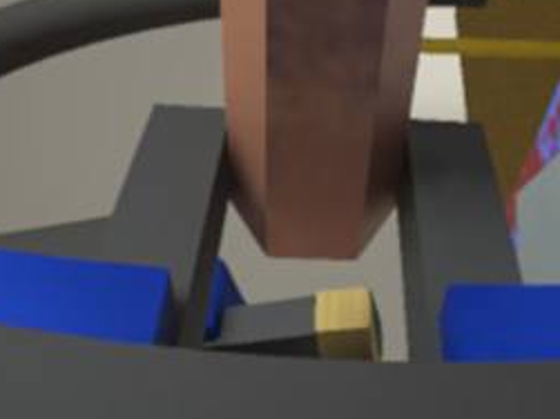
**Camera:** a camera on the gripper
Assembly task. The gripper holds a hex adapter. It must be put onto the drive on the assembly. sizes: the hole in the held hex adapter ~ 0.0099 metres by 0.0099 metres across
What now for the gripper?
Swing the hex adapter's tail end 11 degrees left and 6 degrees away from the camera, pivoting on its leading end. Roll it 31 degrees clockwise, as seen from its tail end. Move the hex adapter 1.3 mm right and 5.9 mm away from the camera. Then slide it straight on.
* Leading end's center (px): (312, 206)
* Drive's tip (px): (342, 308)
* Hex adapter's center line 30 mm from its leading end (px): (323, 18)
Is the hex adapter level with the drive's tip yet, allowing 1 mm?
No
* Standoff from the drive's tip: 29.3 mm
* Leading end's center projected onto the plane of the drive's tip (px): (340, 335)
